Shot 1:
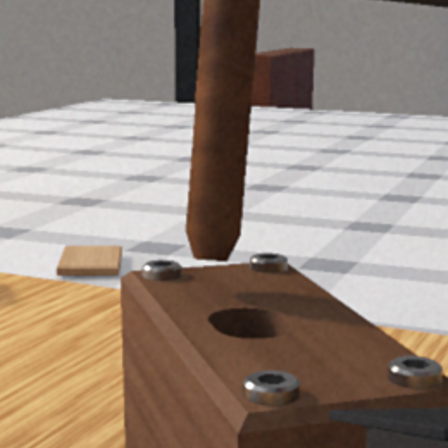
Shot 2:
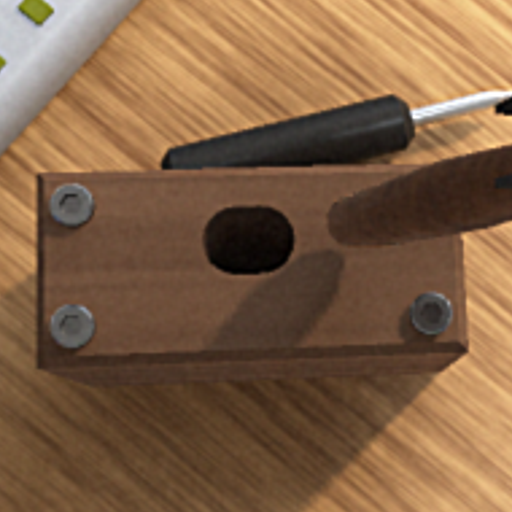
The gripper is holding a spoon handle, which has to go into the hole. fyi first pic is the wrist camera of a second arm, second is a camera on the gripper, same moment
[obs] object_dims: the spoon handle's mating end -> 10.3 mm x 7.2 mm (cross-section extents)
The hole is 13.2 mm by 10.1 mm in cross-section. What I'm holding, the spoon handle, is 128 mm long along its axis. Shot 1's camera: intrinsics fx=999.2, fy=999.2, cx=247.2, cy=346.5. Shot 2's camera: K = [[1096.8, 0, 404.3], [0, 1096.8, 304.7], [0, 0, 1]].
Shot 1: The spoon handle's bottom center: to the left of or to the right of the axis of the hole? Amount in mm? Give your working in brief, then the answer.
Bottom at (210, 260), hole at (249, 322)
Gap along the axis ≈ 4.6 mm
Pushed straight in, it lands at (210, 291)
Its miss has a component of 38.7 px left
Scale that way ≈ 7.21 px/mm
Offset = 38.7 / 7.21 = 5.4 mm
=> Left, 5.4 mm
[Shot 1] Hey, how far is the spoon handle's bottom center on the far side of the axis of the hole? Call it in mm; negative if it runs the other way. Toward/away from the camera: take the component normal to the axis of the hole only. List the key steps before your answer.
Shot 1: bottom at (210, 260), hole at (249, 322)
Shot 2: bottom at (356, 224), hole at (248, 239)
Let g be the gap along the axis, d the offset away from shot 1's camera, and s the offset to the right in shot 1
s ≈ -5.4 mm
In shot 1 it looks 8.8 mm out along the axis: 0.95 g + 0.31 d + 0.01 s = 8.8
In shot 2 it looks 15.0 mm across the axis (right is positive): 0.84 d - 0.54 s = 15.0
Solving: g = 4.6 mm, d = 14.4 mm
=> +14.4
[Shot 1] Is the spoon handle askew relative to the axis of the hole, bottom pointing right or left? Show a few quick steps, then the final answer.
Bottom at (210, 260)
30 mm back along its center line: (227, 48)
If it were straight, that would be at (211, 43)
The difference has a component of 15.9 px right
At about 7.27 px/mm, that's 15.9 / 7.27 = 2.2 mm
Its top leans asin(2.2 / 30) = 4° that way, so its bottom points left
=> Left
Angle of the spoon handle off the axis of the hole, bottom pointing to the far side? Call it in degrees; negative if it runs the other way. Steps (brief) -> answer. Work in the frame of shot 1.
If it were straight, the spoon handle would be seen about 75° from end-on
It's seen about 90° from end-on
Its top leans 90 - 75 = 15° to the far side, so its bottom points to the near side
=> -15
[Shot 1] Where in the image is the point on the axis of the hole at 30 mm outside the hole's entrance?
(252, 88)
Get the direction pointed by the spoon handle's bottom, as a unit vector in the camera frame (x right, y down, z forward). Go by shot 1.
[-0.08, 0.99, 0.08]
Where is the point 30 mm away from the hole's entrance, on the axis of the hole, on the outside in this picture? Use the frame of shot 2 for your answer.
(232, 188)
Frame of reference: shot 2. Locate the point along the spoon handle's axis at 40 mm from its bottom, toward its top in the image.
(453, 197)
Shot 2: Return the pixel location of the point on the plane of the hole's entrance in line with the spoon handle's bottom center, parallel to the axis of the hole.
(355, 230)
